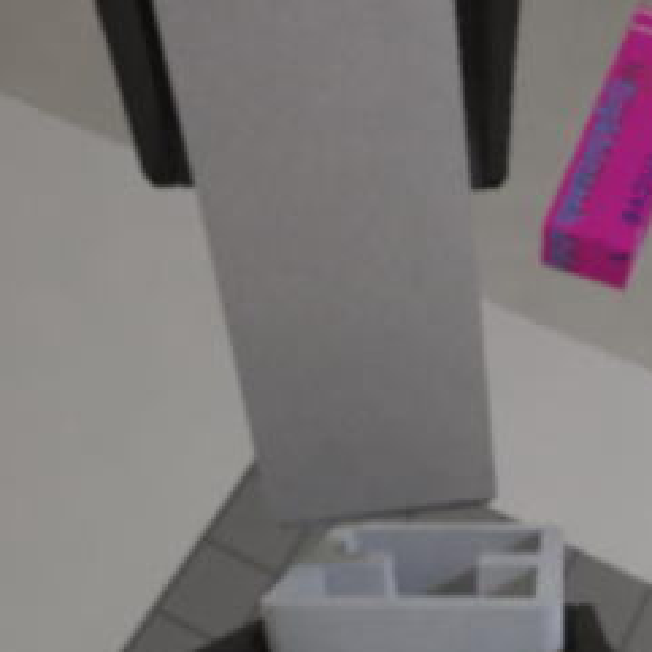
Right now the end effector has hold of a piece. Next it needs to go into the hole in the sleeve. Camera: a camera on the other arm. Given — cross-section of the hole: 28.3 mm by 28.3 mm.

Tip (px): (381, 495)
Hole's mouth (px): (433, 558)
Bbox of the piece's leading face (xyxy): [285, 471, 485, 527]
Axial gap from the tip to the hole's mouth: 9 mm
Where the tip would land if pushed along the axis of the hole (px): (388, 562)
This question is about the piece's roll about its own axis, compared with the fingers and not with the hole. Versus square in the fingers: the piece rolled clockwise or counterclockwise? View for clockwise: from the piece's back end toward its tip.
Clockwise
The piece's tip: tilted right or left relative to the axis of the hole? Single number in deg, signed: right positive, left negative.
3
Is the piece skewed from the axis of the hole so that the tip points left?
No
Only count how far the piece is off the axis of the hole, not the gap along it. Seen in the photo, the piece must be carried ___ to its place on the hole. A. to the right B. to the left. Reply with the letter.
A
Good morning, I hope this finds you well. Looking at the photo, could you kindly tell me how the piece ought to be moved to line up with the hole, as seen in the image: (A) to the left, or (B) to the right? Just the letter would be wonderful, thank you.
B
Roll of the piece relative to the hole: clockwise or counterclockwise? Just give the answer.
Counterclockwise
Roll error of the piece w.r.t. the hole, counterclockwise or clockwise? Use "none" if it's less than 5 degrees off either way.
Counterclockwise
